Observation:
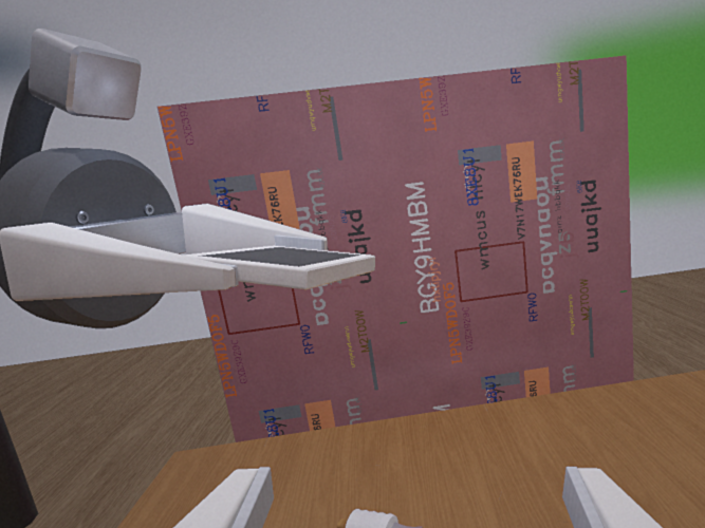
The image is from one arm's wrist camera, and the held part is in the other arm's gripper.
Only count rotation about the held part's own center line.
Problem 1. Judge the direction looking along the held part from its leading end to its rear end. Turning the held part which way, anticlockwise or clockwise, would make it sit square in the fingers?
Anticlockwise
